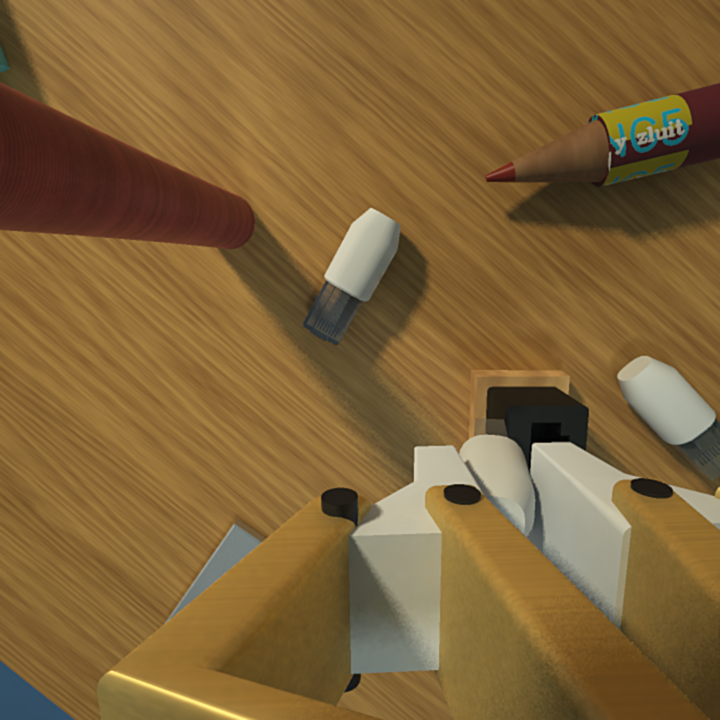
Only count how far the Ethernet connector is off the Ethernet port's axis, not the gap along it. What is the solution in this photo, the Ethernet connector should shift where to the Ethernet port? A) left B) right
B
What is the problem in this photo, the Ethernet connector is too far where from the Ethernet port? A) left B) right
A
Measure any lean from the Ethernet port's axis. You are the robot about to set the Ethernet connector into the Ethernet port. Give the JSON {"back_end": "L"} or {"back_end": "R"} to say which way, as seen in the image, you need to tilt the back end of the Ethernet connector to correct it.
{"back_end": "R"}
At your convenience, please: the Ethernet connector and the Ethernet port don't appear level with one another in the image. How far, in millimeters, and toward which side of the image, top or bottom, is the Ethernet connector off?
Toward the top, 2.3 mm
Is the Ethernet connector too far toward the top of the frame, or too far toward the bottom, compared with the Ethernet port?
Too far toward the top
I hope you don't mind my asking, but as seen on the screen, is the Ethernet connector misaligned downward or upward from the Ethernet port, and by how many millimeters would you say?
Upward, 2.3 mm
